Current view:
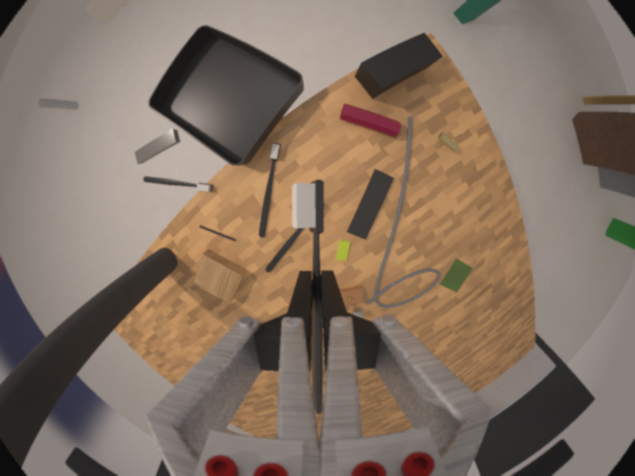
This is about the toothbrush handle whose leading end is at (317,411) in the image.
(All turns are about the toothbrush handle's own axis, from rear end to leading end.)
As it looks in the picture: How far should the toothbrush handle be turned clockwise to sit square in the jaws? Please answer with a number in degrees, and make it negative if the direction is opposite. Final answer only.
+19

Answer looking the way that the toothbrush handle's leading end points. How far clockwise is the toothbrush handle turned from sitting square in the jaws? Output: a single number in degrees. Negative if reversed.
-19

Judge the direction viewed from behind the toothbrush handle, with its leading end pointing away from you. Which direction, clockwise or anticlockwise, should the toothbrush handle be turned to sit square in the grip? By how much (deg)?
Clockwise, 19 degrees
